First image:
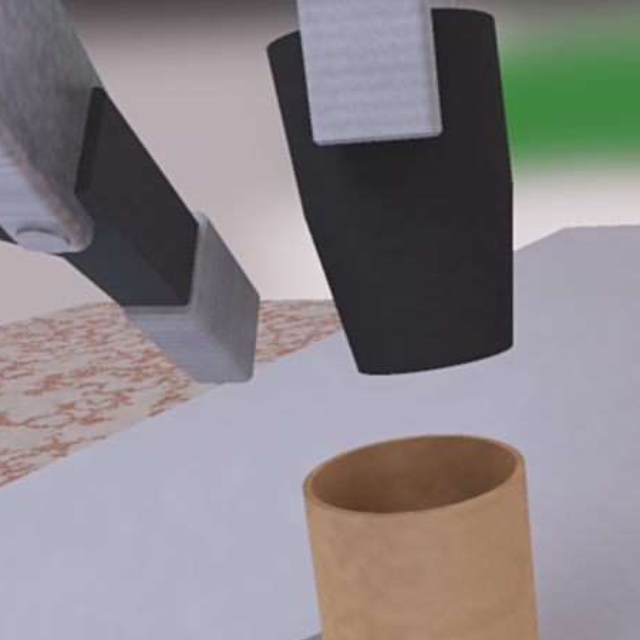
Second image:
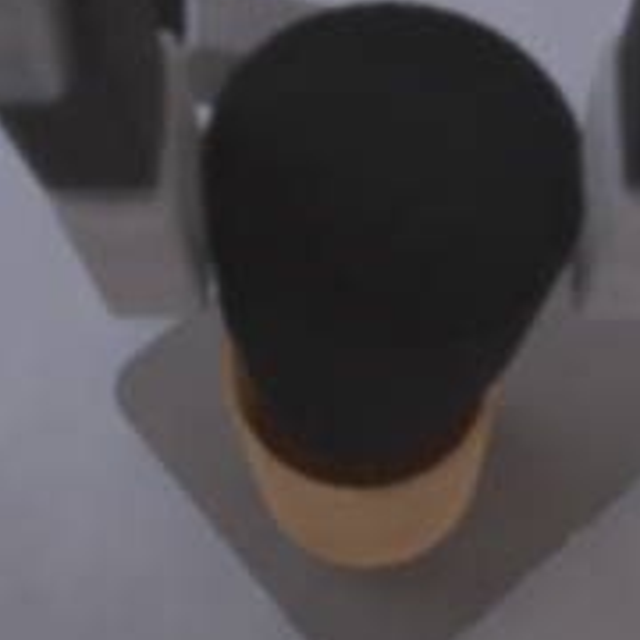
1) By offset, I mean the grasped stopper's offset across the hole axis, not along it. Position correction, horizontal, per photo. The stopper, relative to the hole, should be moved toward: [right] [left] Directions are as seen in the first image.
Left
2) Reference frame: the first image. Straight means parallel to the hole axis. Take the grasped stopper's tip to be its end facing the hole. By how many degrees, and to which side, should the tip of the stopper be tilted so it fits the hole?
3.8° to the left
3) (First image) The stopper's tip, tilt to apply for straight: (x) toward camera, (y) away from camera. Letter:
y
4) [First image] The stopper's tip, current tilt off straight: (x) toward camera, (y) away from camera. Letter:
x
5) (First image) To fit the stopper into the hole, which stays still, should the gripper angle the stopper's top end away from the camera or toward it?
Angle the top end 5.3 degrees toward the camera.
